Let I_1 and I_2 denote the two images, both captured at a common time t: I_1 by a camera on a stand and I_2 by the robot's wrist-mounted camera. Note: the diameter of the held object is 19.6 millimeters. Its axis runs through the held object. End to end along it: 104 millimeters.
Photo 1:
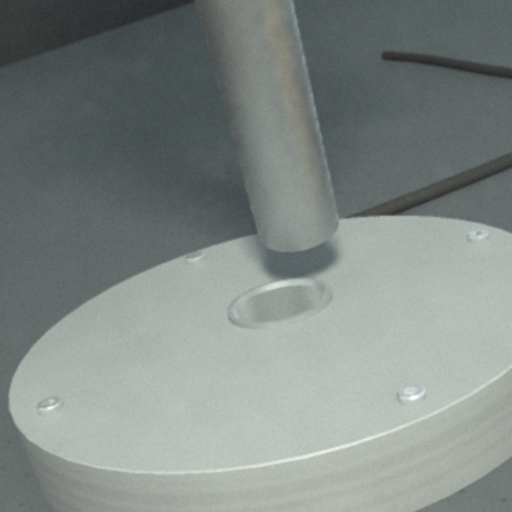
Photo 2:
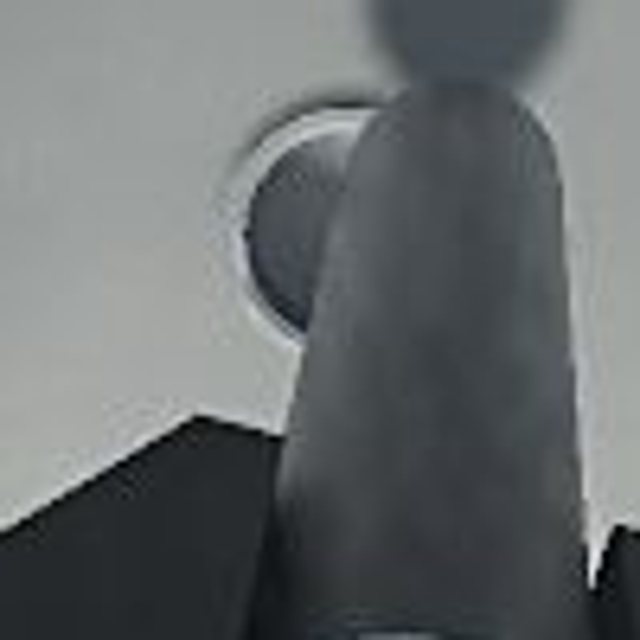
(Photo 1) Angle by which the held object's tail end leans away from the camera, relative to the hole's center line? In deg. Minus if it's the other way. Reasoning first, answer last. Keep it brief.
If it were straight, the held object would be seen about 71° from end-on
It's seen about 58° from end-on
Its tail end leans 71 - 58 = 13° toward the camera, so its tip points away from the camera
So: -13

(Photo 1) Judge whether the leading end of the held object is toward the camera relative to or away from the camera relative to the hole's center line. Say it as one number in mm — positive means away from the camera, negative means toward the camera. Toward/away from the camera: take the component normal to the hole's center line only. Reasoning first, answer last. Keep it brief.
Tip at (299, 227), hole at (279, 299)
Gap along the axis ≈ 13.9 mm
Pushed straight in, it lands at (310, 280)
Its miss has a component of 11.7 px away from the camera
Scale that way ≈ 1.54 px/mm
Offset = 11.7 / 1.54 = 7.6 mm
So: 7.6
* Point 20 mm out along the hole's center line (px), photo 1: (260, 221)
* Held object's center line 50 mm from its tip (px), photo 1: (251, 31)
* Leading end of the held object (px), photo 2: (453, 184)
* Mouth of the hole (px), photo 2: (351, 239)
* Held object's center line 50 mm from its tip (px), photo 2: (436, 392)
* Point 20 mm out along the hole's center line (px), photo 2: (349, 259)
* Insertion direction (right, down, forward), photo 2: [-0.06, -0.18, 0.98]
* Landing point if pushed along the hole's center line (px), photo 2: (449, 175)

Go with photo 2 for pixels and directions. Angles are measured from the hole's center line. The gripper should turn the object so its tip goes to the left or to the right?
So the tip goes to the left.

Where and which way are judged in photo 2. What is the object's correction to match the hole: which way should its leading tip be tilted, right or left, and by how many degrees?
Left, 3 degrees

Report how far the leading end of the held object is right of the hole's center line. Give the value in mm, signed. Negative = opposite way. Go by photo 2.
9.5

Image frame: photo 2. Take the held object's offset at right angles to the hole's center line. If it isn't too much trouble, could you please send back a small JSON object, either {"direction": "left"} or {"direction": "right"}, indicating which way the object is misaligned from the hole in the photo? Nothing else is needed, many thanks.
{"direction": "right"}
